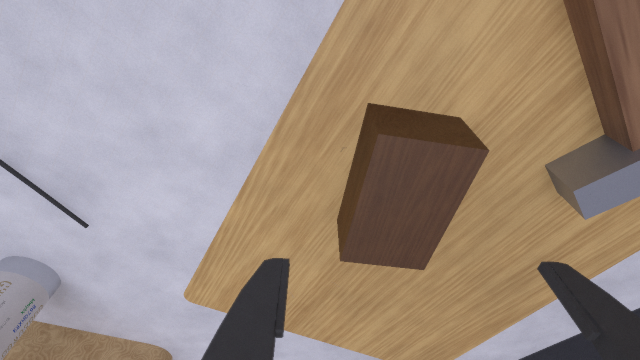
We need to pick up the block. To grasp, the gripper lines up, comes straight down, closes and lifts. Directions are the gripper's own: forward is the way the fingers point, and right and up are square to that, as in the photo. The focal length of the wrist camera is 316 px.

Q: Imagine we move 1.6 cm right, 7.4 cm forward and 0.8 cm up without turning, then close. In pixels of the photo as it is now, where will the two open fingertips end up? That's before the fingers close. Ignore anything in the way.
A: (327, 144) and (495, 147)

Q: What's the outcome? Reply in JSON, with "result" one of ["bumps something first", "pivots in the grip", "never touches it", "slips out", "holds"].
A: {"result": "holds"}

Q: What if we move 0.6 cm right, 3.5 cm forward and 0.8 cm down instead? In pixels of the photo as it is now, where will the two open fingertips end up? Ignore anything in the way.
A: (308, 214) and (501, 217)

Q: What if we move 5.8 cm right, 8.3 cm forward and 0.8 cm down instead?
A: (397, 162) and (549, 165)

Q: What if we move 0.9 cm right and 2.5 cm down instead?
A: (313, 302) and (534, 304)

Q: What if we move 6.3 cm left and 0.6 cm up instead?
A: (109, 247) and (371, 250)
